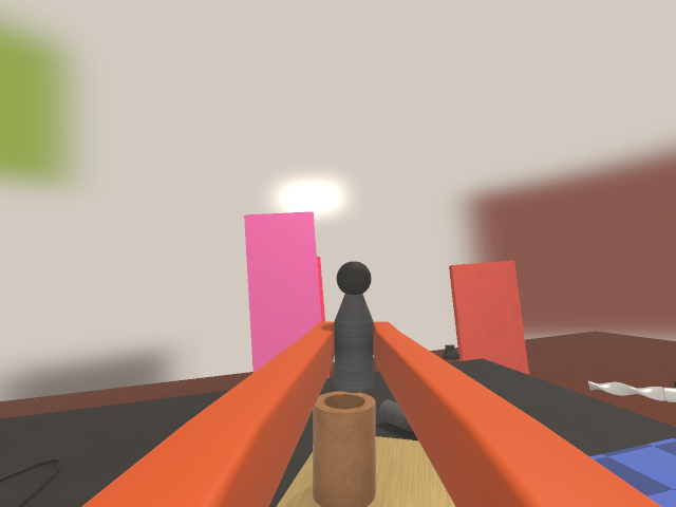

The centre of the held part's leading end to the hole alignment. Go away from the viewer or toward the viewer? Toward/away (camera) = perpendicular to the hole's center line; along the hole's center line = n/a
away
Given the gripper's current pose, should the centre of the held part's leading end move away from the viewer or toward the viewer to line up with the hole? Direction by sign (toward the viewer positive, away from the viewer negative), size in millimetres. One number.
-16.7
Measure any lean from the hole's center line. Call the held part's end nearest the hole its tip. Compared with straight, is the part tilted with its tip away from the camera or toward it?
It's tilted with its tip away from the camera.
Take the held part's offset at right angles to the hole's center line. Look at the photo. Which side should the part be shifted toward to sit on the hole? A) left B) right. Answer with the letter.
A
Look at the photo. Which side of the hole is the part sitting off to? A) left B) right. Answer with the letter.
B
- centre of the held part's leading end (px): (353, 385)
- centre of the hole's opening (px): (344, 401)
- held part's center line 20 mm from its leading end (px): (353, 335)
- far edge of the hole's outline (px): (344, 394)
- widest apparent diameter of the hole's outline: 42 px
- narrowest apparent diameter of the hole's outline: 15 px
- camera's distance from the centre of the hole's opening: 16.1 cm
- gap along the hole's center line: 11.9 mm
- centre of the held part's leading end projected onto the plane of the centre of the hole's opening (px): (353, 416)
